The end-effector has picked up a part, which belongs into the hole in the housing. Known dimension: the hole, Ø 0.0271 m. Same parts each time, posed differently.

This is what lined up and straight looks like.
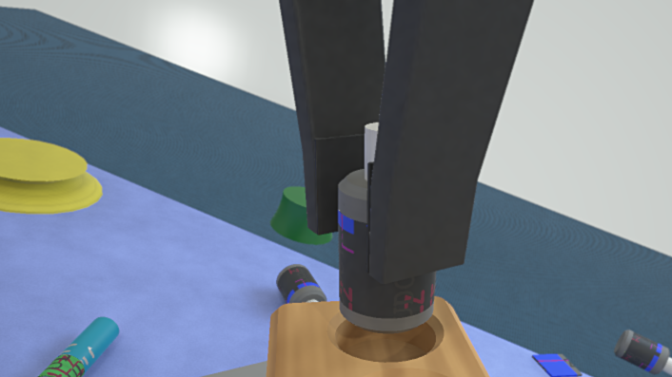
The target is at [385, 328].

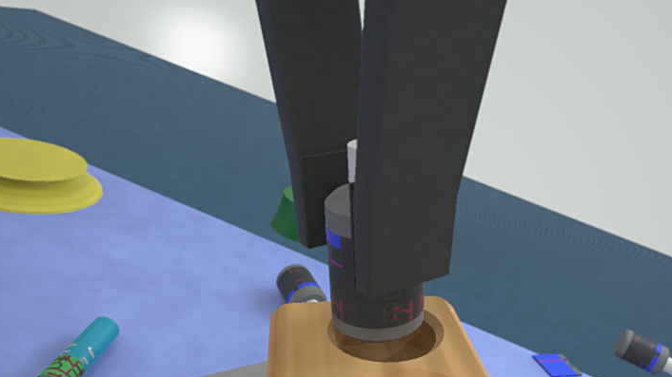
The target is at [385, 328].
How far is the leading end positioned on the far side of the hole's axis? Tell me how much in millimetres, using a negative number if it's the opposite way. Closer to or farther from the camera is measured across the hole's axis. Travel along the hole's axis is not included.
2.6

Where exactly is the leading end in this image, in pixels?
[377, 321]

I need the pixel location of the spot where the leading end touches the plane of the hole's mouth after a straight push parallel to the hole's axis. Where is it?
[377, 323]

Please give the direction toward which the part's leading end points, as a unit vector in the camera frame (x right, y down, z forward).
[0.01, 0.91, 0.42]

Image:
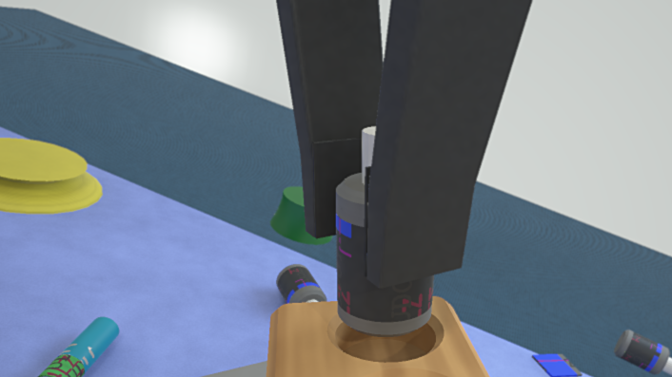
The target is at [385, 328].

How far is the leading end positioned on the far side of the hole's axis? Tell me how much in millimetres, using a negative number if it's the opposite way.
-0.3

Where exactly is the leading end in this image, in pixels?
[384, 316]

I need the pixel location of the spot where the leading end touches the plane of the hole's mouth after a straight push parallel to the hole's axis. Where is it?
[383, 329]

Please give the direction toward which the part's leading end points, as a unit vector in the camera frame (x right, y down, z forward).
[-0.02, 0.91, 0.40]

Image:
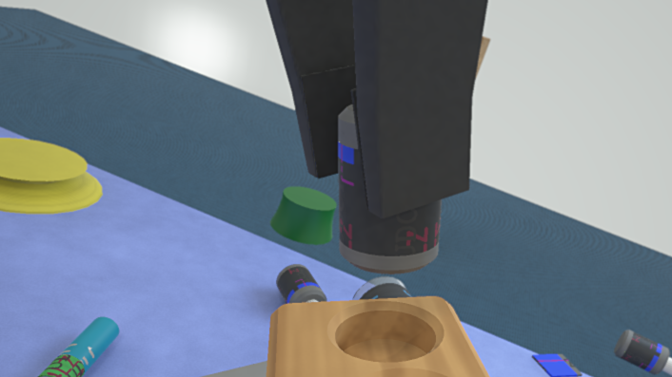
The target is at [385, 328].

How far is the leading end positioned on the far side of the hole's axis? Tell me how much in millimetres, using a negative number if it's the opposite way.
0.3

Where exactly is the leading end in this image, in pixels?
[388, 256]

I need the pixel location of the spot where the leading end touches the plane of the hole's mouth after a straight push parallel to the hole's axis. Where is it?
[386, 328]

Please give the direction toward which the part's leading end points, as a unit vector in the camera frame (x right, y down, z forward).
[-0.02, 0.92, 0.40]

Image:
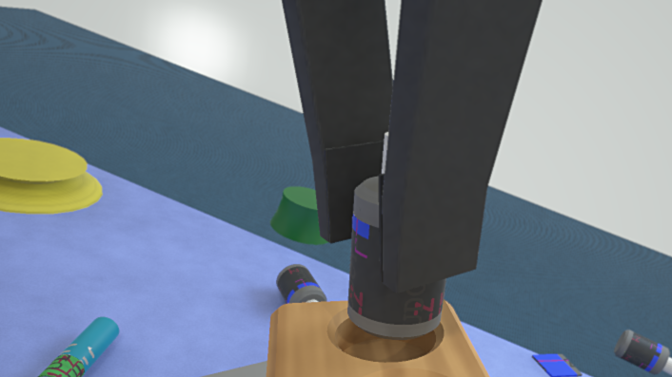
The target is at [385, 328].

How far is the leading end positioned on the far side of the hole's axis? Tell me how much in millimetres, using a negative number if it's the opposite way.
0.2

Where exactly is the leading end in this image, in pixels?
[393, 319]

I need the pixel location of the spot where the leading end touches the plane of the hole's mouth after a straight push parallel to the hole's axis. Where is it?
[393, 328]

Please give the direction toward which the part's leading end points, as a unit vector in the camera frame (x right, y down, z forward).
[-0.08, 0.92, 0.38]

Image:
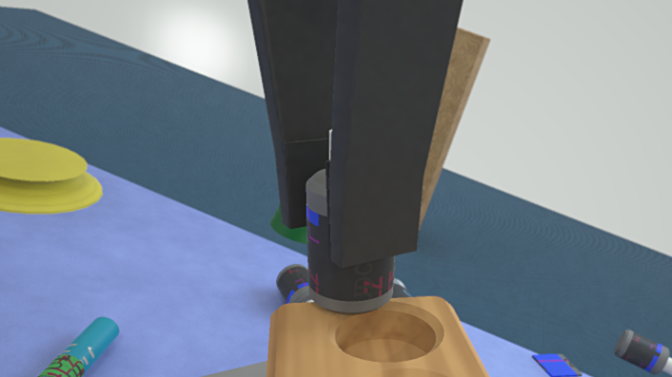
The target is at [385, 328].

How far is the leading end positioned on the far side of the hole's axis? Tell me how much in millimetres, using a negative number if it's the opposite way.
17.1

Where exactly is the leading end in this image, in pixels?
[350, 296]

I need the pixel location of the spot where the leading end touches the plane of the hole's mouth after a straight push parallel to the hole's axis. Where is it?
[350, 297]

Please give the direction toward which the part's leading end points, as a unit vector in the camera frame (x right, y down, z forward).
[-0.04, 0.90, 0.43]

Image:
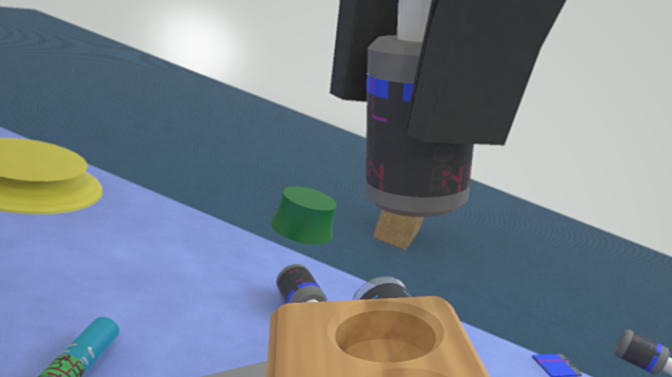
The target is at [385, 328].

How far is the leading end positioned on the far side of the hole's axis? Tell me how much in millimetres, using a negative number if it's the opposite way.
1.0

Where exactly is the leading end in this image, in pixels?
[416, 201]

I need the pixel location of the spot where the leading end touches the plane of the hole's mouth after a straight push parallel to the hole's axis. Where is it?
[409, 327]

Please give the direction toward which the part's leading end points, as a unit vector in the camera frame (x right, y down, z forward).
[-0.03, 0.90, 0.44]

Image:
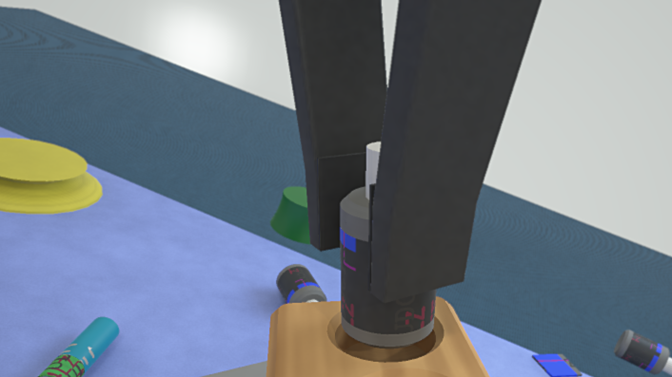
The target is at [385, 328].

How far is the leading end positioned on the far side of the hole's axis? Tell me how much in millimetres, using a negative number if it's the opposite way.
0.4

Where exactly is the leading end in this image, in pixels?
[387, 327]

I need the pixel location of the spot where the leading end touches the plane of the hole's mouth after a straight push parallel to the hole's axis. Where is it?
[387, 327]

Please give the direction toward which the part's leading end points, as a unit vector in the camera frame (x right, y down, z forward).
[-0.03, 0.91, 0.40]
